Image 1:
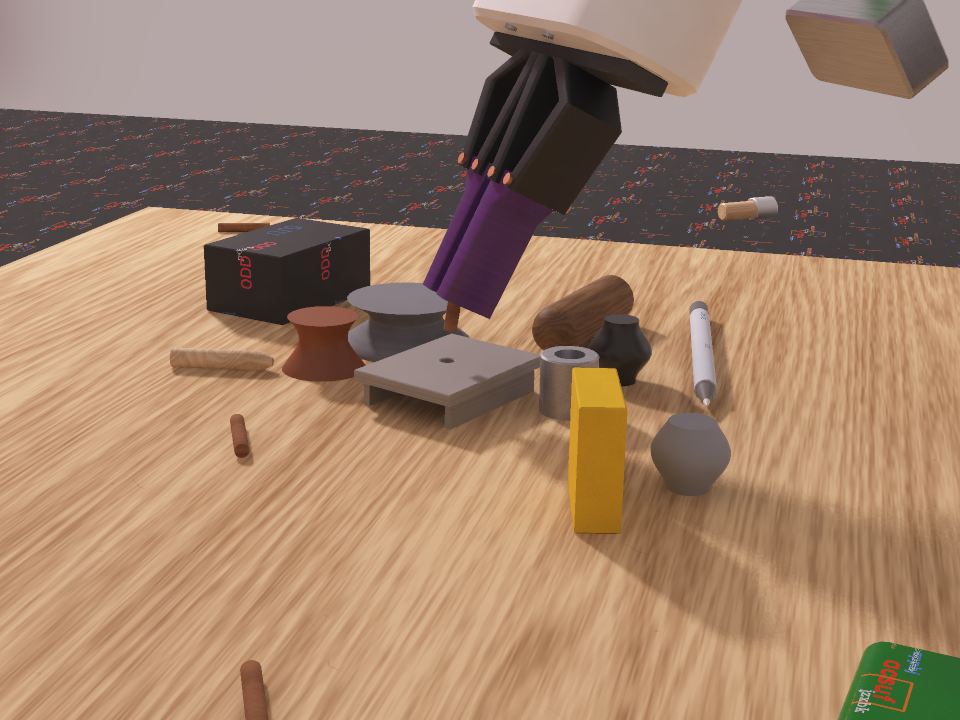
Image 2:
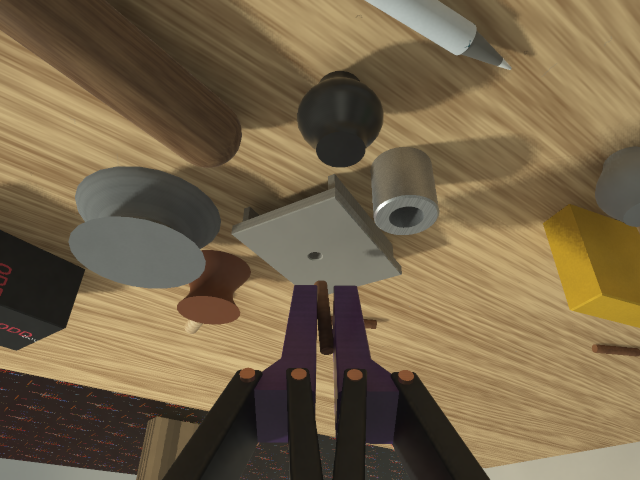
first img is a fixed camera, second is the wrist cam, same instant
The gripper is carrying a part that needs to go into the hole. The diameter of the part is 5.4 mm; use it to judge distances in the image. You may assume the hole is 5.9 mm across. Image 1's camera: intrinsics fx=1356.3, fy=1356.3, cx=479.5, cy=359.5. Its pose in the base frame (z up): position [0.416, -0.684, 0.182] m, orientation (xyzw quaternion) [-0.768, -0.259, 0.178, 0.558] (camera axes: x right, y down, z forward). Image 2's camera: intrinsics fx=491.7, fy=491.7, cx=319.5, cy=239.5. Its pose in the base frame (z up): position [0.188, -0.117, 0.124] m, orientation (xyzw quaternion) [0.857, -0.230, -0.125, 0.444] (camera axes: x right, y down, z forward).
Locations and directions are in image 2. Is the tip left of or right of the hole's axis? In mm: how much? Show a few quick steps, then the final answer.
Tip at x=320, y=284, hole at x=315, y=256
Gap along the axis ≈ 13.8 mm
Pushed straight in, it lands at x=320, y=256
Its miss has a component of 5.7 px right
Scale that way ≈ 2.31 px/mm
Offset = 5.7 / 2.31 = 2.5 mm
So: 2.5 mm right

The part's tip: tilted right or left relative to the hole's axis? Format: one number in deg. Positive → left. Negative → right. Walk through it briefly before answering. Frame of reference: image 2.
Tip at x=320, y=284
30 mm back along its center line: x=327, y=348
If it were straight, that would be at x=319, y=352
The difference has a component of 7.1 px right
At about 2.64 px/mm, that's 7.1 / 2.64 = 2.7 mm
Its rear end leans asin(2.7 / 30) = 5° that way, so its tip points left
So: 5

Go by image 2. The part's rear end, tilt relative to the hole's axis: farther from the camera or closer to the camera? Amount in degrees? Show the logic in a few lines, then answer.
Tip at x=320, y=284
30 mm back along its center line: x=327, y=348
If it were straight, that would be at x=319, y=352
The difference has a component of 3.9 px closer to the camera
At about 1.03 px/mm, that's 3.9 / 1.03 = 3.8 mm
Its rear end leans asin(3.8 / 30) = 7° that way, so its tip points farther from the camera
So: 7° closer

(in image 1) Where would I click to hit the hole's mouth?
x=447, y=360

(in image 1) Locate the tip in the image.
x=450, y=329

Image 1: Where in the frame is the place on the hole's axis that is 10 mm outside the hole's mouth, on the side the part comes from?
x=447, y=336

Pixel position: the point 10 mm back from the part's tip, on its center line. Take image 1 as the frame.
x=454, y=306

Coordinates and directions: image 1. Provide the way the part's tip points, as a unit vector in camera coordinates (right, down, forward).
[-0.17, 0.92, 0.34]

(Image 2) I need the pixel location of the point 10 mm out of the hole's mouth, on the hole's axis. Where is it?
x=314, y=276

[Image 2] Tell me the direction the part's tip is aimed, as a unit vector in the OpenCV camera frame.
[-0.08, -0.74, 0.67]

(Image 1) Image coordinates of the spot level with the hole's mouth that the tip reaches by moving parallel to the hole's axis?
x=449, y=362
